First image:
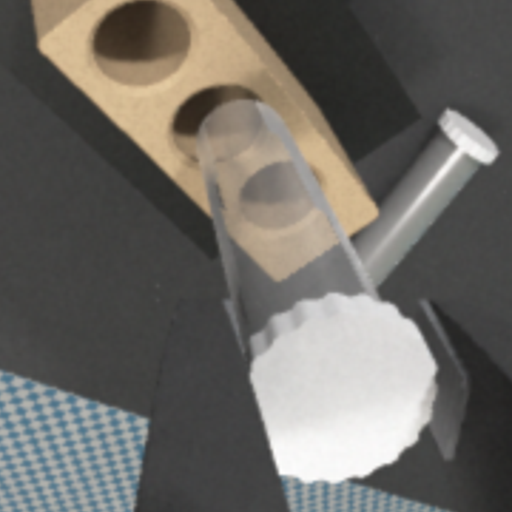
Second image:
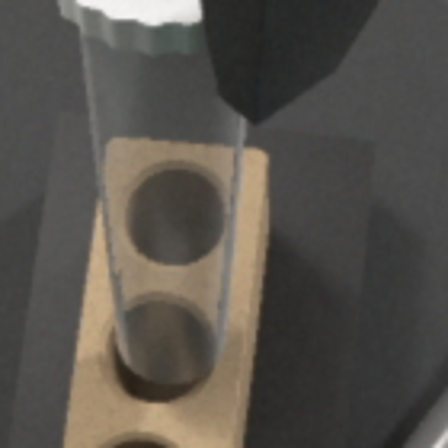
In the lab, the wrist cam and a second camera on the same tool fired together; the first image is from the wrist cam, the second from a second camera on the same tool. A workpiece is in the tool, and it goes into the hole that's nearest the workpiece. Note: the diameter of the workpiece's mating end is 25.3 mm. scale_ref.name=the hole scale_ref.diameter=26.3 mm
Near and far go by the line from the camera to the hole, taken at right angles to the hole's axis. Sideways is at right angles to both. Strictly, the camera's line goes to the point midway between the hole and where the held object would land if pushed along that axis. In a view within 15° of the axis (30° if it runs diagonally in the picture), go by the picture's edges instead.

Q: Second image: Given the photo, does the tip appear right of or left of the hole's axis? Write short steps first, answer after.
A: Tip at (171, 337), hole at (156, 350)
Gap along the axis ≈ 14.2 mm
Pushed straight in, it lands at (176, 347)
Its miss has a component of 20.5 px right
Scale that way ≈ 4.01 px/mm
Offset = 20.5 / 4.01 = 5.1 mm
Final answer: Right

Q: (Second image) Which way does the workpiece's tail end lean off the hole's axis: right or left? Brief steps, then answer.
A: Tip at (171, 337)
50 mm back along its center line: (169, 220)
If it were straight, that would be at (144, 290)
The difference has a component of 23.4 px right
At about 5.3 px/mm, that's 23.4 / 5.3 = 4.4 mm
Its tail end leans asin(4.4 / 50) = 5° that way, so its tip points left
Final answer: Right

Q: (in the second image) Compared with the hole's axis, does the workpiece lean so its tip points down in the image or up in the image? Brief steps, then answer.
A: Tip at (171, 337)
50 mm back along its center line: (169, 220)
If it were straight, that would be at (144, 290)
The difference has a component of 71.9 px up in the image
At about 5.11 px/mm, that's 71.9 / 5.11 = 14.1 mm
Its tail end leans asin(14.1 / 50) = 16° that way, so its tip points down in the image
Final answer: Down
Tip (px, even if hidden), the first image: (242, 143)
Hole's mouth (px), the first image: (218, 128)
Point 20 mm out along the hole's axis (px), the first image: (236, 169)
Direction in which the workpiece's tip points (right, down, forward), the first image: [-0.01, -0.49, 0.87]
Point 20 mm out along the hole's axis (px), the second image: (146, 336)
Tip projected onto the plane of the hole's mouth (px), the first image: (229, 115)

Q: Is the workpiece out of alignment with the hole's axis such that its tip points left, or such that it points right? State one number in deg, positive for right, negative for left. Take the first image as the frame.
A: 1

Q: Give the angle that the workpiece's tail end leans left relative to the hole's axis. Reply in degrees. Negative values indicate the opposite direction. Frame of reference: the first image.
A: 1
